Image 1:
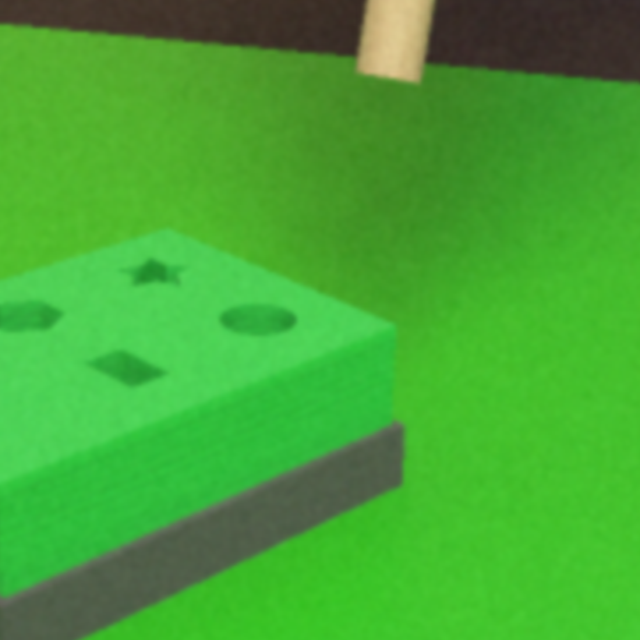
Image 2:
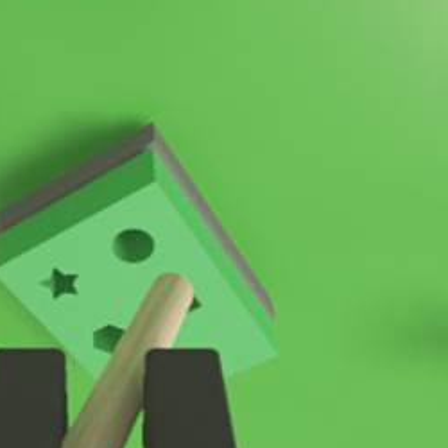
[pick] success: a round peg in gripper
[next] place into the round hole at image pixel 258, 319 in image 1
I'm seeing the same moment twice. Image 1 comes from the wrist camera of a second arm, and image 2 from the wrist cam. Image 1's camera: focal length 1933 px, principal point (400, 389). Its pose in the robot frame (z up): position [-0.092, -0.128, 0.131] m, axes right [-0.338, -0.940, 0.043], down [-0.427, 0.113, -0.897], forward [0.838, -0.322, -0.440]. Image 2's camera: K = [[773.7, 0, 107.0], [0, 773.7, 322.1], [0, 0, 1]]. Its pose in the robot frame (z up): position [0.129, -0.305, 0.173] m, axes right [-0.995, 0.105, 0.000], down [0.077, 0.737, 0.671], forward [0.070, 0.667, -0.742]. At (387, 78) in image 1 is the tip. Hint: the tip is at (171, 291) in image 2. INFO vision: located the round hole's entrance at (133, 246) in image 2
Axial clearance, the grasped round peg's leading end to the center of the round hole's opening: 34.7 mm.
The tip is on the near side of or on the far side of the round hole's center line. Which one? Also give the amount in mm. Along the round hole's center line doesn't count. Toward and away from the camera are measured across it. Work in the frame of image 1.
near side, 2.9 mm
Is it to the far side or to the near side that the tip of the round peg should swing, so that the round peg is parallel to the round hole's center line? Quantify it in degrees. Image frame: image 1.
far side, 20°
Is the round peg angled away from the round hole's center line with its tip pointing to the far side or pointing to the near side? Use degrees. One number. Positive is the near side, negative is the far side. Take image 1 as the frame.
20
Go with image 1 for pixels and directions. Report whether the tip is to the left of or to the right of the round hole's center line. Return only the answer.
right
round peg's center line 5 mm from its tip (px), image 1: (394, 38)
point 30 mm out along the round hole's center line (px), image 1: (260, 103)
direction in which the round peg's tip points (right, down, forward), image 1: [-0.16, 0.98, 0.11]
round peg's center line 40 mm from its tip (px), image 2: (111, 410)
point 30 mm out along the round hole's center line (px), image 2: (136, 331)
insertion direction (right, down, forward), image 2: [0.00, -0.67, 0.74]
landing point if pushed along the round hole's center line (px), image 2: (162, 192)
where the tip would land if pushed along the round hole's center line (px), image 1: (377, 331)
